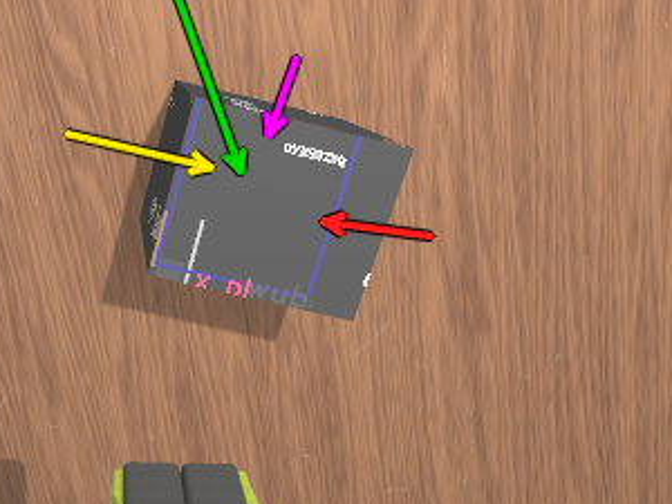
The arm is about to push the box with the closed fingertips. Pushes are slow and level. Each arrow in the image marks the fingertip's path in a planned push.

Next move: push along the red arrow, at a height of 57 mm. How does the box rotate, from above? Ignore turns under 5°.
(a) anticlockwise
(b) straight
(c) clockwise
b
